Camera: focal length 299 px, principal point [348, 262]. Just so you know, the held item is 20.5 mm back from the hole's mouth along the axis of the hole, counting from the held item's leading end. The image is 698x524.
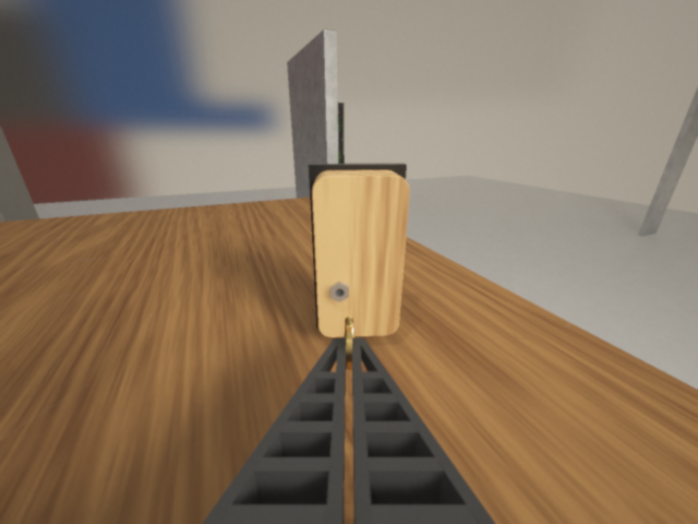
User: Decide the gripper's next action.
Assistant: Tilt the held item's back end 2.9 deg right and 2.5 deg to the far side, pivoting on its tip. Move the held item 3.5 mm left and 3.0 mm to the near side. Then guide it straight in.
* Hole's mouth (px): [339, 292]
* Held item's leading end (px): [348, 320]
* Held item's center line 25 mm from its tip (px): [348, 356]
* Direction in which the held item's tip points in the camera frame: [0.00, -0.36, 0.93]
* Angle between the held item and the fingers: 0.0 deg
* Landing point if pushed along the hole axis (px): [346, 297]
